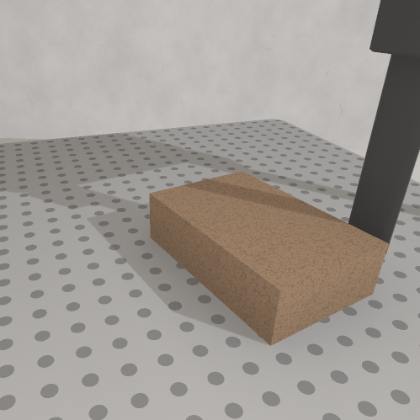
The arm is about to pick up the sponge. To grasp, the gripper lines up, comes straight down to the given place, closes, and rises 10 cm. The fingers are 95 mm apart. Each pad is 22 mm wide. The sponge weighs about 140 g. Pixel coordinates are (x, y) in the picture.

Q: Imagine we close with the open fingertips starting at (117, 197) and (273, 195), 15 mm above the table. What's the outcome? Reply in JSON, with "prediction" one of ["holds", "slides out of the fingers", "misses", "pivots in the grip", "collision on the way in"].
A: {"prediction": "slides out of the fingers"}
